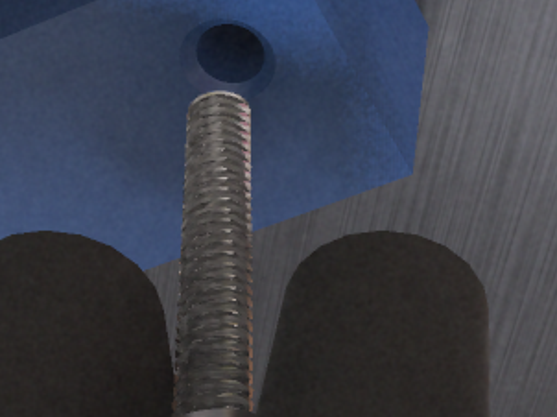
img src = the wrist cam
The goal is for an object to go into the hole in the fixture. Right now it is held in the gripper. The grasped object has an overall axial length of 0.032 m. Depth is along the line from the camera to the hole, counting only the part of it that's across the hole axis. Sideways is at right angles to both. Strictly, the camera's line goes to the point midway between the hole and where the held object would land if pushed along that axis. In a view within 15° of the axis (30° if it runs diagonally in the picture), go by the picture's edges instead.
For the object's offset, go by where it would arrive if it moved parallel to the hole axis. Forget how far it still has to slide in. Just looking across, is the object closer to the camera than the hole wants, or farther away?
farther away
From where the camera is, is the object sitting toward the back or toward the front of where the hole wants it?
back
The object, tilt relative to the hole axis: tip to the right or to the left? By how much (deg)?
15 deg left
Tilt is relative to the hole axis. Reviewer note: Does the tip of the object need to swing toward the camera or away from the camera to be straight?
The tip needs to swing 11° away from the camera.
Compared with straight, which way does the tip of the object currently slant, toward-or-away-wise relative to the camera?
Toward the camera
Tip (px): (219, 109)
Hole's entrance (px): (227, 60)
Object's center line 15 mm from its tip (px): (215, 274)
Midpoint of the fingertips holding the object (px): (236, 357)
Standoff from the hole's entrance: 2.3 mm
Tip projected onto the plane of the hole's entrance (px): (225, 93)
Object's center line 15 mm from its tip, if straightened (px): (170, 235)
